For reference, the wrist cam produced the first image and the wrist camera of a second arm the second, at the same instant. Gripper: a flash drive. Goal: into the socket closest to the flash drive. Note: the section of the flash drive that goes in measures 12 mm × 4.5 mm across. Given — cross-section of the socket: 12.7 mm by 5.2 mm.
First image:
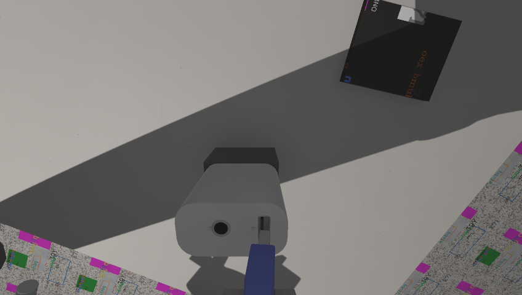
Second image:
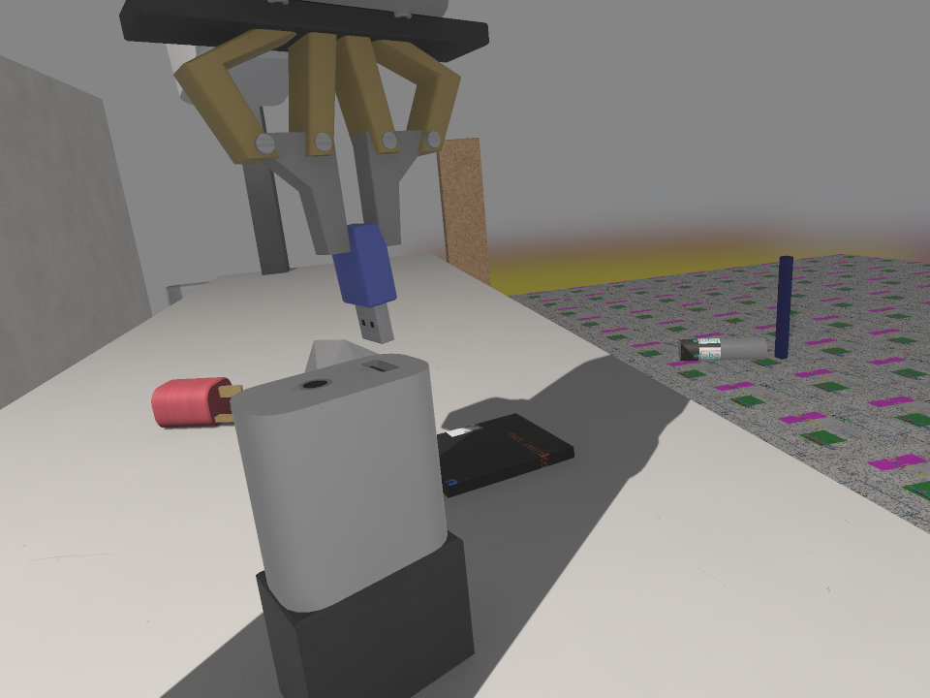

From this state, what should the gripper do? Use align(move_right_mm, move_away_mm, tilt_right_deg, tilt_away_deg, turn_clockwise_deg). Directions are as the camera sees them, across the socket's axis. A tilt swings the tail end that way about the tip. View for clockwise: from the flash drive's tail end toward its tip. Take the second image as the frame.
align(-0.5, 0.5, 5, 2, 0)
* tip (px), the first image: (264, 241)
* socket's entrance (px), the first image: (264, 228)
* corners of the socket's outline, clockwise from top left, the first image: (258, 217), (269, 217), (269, 239), (258, 239)
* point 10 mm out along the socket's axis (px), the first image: (264, 242)
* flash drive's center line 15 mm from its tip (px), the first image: (262, 268)
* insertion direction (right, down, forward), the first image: [0.00, -0.25, 0.97]
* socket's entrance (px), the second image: (380, 365)
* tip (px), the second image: (378, 339)
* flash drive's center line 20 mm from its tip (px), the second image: (363, 274)
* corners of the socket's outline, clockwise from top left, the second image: (362, 364), (377, 360), (398, 367), (383, 371)
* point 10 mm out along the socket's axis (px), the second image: (375, 334)
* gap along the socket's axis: 8.5 mm
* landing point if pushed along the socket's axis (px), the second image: (381, 366)
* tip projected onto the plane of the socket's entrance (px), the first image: (264, 229)
